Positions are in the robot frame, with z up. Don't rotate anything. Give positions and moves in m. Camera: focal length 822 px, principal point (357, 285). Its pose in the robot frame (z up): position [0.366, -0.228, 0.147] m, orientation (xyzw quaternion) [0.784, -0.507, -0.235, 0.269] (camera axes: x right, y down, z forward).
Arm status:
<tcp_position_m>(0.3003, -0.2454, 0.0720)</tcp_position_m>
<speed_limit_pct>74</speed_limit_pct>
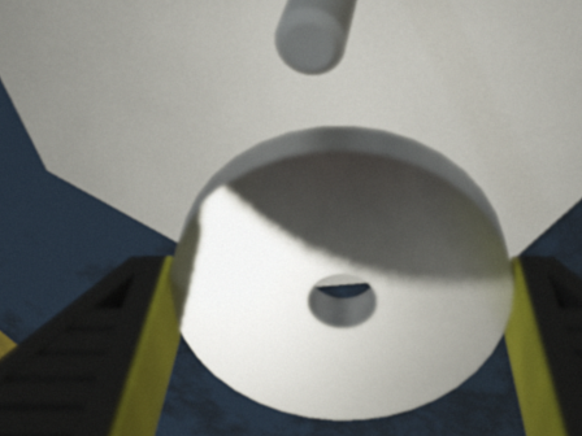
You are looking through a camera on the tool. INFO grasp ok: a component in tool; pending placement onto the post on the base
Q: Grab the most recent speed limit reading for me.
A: 74%

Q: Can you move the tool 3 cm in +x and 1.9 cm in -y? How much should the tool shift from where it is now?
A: (0.0300, -0.0190, 0.0000)
